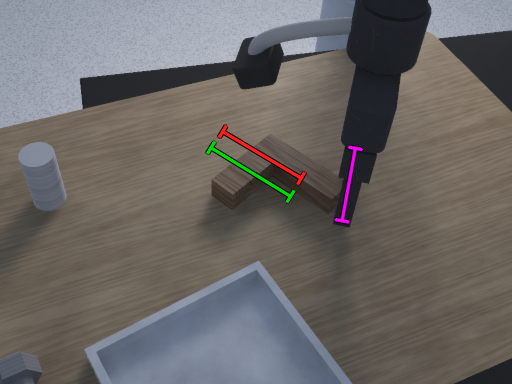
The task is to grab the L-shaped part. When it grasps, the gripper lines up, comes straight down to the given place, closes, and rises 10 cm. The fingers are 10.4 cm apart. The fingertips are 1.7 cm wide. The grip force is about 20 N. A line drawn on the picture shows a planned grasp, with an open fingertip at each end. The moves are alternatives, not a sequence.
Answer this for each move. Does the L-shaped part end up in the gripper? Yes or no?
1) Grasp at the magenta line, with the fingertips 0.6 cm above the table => No
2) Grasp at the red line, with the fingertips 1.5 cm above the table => No
